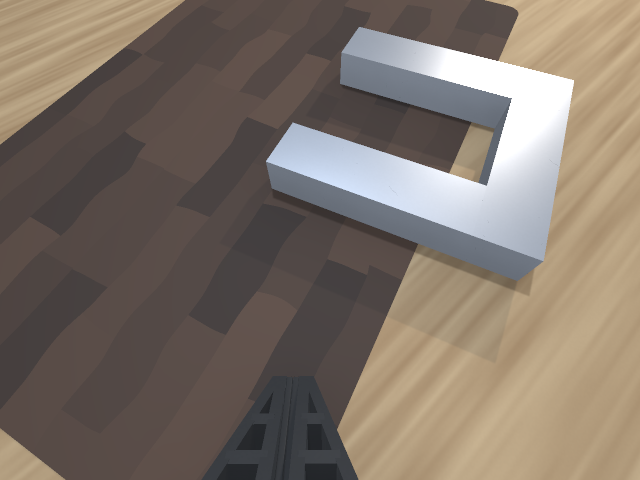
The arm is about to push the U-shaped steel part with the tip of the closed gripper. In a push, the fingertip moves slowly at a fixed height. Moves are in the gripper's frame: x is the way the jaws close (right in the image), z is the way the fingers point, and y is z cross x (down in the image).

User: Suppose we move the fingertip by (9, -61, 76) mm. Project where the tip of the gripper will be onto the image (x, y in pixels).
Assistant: (319, 153)

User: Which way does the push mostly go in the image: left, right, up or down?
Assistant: up

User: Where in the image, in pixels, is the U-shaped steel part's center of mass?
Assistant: (443, 139)

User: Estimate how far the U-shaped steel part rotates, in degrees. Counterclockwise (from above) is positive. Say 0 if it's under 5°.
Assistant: -17
